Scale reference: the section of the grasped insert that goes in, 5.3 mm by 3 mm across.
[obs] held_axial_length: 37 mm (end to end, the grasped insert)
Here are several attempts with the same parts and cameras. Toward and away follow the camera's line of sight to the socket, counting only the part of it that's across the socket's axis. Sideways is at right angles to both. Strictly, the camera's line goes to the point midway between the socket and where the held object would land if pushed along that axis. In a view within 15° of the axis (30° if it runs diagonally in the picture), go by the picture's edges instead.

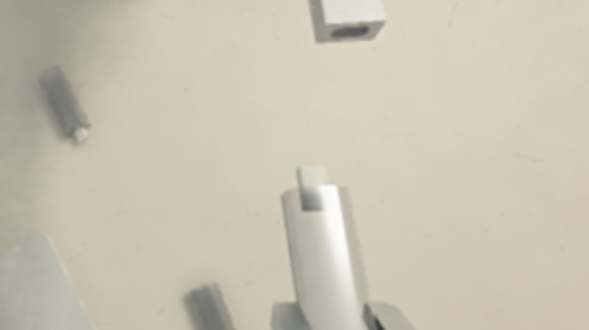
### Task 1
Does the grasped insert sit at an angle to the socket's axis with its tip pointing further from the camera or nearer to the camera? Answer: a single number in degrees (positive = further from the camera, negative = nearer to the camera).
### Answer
2
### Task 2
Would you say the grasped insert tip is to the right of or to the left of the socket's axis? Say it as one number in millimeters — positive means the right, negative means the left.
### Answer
-10.4
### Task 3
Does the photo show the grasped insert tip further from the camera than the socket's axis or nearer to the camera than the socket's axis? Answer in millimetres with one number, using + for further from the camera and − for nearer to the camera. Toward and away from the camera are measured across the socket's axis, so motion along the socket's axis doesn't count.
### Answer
29.1
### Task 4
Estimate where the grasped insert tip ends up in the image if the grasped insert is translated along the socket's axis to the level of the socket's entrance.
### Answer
x=299, y=103

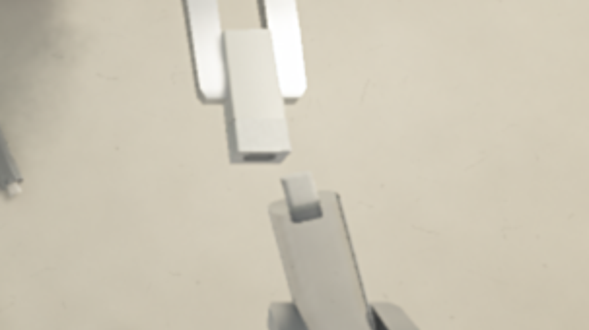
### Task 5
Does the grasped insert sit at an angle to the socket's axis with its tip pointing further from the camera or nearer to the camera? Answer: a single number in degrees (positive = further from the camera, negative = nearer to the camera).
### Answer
-31
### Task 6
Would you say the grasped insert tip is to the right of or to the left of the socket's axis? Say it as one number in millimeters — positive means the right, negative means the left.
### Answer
5.5
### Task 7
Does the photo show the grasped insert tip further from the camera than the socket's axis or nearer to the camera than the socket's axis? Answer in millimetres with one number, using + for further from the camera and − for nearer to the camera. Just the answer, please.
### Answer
3.2
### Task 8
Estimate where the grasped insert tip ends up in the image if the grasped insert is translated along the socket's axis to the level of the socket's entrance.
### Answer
x=293, y=160

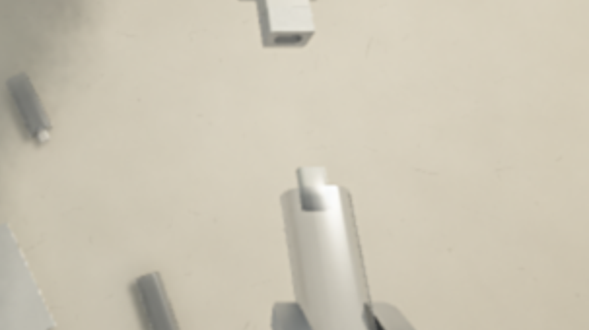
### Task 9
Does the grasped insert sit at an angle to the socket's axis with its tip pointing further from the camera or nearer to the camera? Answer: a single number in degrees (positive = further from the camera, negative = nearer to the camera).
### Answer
0
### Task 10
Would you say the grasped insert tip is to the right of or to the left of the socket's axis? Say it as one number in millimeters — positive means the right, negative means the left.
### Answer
0.0
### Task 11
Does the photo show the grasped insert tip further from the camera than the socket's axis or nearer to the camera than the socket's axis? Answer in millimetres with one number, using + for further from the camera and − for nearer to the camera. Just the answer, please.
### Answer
0.0
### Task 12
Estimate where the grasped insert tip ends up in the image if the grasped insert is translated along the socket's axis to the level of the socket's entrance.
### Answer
x=288, y=39

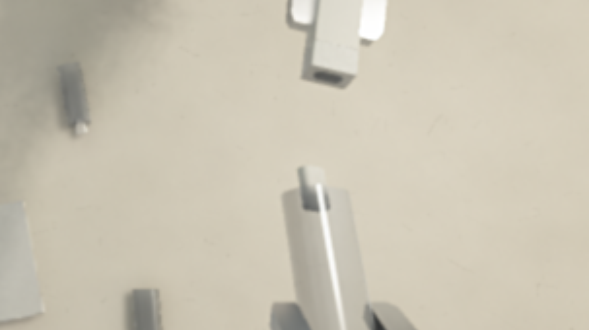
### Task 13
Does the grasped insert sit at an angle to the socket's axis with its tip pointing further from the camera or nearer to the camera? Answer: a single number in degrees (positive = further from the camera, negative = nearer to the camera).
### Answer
-5
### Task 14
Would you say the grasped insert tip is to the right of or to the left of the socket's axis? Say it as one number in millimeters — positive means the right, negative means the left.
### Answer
-1.3
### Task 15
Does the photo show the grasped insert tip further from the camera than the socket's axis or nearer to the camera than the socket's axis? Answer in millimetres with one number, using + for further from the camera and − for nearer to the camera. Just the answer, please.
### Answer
-0.8
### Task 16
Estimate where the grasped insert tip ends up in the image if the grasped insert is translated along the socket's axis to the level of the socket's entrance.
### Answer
x=321, y=74

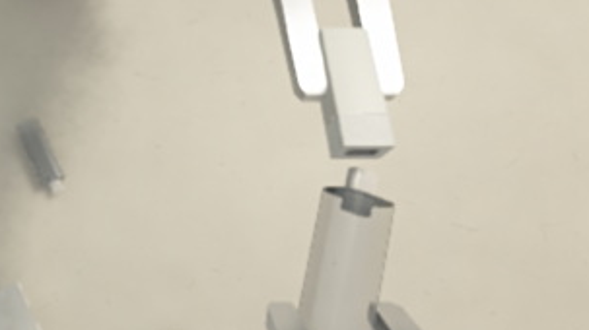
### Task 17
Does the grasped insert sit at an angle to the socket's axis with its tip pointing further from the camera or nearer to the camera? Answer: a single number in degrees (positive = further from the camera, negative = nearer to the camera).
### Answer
-1
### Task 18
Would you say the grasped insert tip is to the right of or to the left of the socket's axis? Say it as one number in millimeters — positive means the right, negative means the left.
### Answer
-0.5
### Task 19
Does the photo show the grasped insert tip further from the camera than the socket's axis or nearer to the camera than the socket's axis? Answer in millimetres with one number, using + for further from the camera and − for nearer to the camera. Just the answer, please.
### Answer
6.0
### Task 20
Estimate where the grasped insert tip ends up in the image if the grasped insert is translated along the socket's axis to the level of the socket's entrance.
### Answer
x=361, y=162

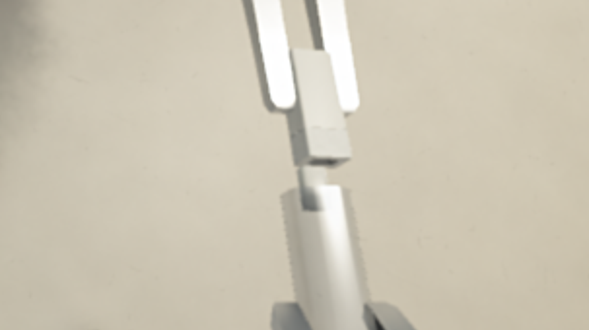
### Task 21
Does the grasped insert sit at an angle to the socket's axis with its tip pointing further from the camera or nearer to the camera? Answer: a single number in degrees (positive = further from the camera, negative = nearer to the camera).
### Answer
0
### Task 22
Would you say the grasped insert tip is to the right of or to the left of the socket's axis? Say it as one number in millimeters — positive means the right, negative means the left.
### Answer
-2.4
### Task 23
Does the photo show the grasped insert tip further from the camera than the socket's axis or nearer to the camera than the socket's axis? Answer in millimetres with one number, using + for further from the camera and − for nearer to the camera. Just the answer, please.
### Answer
-5.9
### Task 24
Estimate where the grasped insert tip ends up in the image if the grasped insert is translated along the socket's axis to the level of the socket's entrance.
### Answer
x=308, y=154

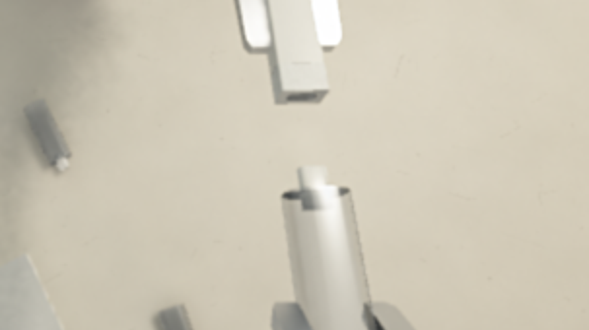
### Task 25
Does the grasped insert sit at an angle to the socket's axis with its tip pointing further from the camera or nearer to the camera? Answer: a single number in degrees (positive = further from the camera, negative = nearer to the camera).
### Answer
-1
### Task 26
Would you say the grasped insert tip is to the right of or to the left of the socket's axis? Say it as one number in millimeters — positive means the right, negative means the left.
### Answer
-0.5
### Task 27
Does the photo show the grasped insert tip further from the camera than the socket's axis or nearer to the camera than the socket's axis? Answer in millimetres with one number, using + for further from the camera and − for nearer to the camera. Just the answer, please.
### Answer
1.3
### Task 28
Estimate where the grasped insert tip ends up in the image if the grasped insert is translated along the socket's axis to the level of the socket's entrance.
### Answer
x=299, y=100
